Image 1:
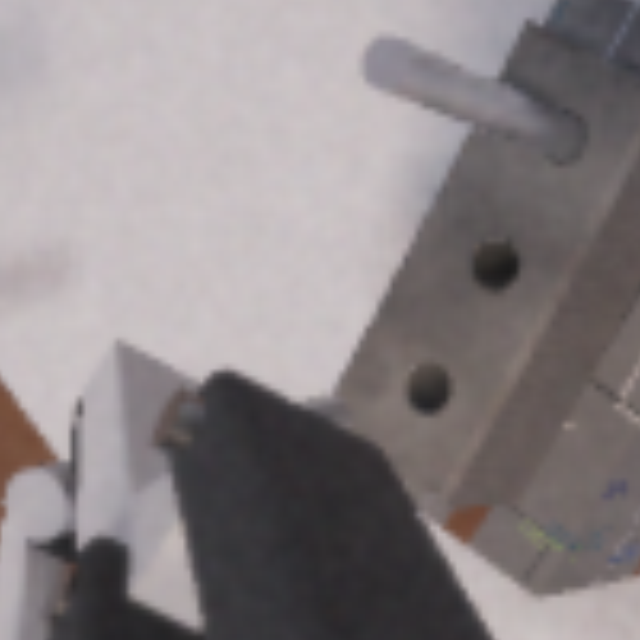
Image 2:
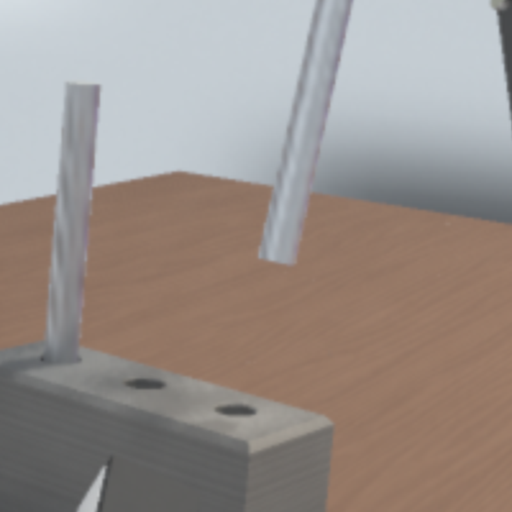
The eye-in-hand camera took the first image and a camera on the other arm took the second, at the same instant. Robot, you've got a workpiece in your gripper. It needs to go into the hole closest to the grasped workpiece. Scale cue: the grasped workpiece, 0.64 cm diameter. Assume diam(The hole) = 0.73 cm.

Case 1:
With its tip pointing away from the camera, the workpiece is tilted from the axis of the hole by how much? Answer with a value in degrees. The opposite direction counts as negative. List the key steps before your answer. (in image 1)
Tip at (328, 418)
50 mm back along its center line: (157, 469)
If it were straight, that would be at (82, 410)
The difference has a component of 71.3 px nearer to the camera
At about 7.78 px/mm, that's 71.3 / 7.78 = 9.2 mm
Its tail end leans asin(9.2 / 50) = 11° that way, so its tip points further from the camera
Answer: 11

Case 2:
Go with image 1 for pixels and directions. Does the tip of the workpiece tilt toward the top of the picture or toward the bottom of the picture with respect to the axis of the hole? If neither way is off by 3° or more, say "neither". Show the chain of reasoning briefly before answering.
Tip at (328, 418)
50 mm back along its center line: (157, 469)
If it were straight, that would be at (82, 410)
The difference has a component of 54.0 px toward the bottom of the picture
At about 9.81 px/mm, that's 54.0 / 9.81 = 5.5 mm
Its tail end leans asin(5.5 / 50) = 6° that way, so its tip points toward the top of the picture
Answer: up

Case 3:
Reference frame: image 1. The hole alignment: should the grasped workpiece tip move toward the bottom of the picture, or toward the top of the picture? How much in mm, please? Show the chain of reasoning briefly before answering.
Tip at (328, 418), hole at (427, 387)
Gap along the axis ≈ 26.4 mm
Pushed straight in, it lands at (422, 421)
Its miss has a component of 33.6 px toward the bottom of the picture
Scale that way ≈ 7.06 px/mm
Offset = 33.6 / 7.06 = 4.8 mm
Answer: up, 4.8 mm
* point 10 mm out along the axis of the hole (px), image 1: (394, 385)
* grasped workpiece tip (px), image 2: (276, 261)
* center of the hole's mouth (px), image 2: (234, 409)
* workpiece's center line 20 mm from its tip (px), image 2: (301, 146)
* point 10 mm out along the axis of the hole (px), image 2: (240, 352)
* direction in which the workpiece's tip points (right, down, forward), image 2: [-0.22, 0.97, -0.09]
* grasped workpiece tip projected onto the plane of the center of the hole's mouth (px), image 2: (262, 413)

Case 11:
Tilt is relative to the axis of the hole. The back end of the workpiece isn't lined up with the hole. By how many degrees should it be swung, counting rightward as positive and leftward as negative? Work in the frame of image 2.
-7°

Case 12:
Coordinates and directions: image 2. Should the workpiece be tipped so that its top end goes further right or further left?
left

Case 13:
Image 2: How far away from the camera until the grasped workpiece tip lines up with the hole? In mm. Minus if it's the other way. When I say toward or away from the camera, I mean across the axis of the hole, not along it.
1.1
